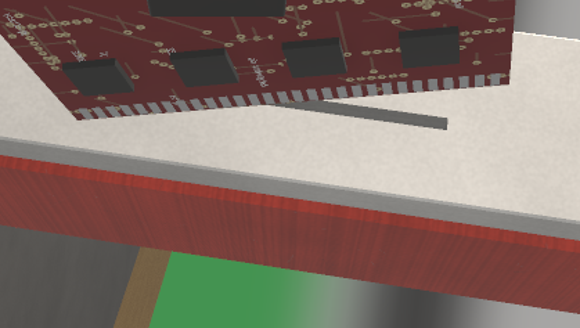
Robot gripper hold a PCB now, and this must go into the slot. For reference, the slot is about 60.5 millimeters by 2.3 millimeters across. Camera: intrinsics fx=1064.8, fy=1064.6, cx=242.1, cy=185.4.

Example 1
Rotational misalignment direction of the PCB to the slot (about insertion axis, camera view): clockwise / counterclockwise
counterclockwise
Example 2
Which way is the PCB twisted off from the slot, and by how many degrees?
Counterclockwise, 10°
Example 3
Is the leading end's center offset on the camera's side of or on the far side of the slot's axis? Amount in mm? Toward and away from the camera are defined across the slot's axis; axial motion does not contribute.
15.2 mm to the camera's side
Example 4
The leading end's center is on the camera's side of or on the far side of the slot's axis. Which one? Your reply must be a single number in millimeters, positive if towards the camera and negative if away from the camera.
15.2
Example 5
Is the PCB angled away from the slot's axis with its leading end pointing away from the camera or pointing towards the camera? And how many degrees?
1 degree towards
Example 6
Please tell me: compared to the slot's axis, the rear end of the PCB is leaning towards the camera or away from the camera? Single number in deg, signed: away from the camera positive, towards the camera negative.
1
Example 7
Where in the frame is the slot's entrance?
(272, 99)
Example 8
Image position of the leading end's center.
(285, 98)
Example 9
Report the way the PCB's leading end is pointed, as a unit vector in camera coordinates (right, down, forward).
[0.20, 0.33, 0.92]
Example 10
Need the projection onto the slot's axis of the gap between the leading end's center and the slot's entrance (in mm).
35.7
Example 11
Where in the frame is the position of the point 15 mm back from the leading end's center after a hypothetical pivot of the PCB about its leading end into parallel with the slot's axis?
(285, 50)
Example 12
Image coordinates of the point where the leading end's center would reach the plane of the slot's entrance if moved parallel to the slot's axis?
(285, 182)
